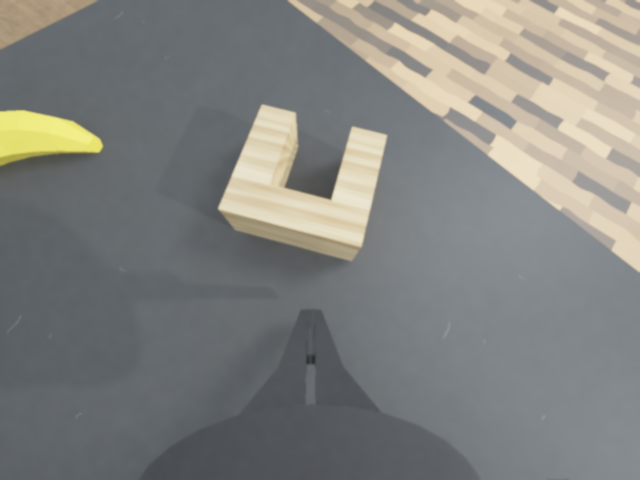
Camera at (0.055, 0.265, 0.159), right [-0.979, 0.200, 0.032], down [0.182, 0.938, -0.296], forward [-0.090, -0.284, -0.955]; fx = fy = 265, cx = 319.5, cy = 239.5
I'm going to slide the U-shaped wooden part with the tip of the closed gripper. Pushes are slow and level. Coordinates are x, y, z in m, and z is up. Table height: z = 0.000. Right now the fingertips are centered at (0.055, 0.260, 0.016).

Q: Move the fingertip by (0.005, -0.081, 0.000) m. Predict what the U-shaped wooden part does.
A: It slides, and turns clockwise by about 25° (seen from above).

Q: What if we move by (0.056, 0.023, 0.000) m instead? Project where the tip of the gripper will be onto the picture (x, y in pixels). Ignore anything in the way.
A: (205, 386)

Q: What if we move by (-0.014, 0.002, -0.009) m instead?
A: (336, 311)

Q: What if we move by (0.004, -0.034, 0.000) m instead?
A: (292, 252)

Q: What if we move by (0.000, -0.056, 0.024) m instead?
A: (289, 196)
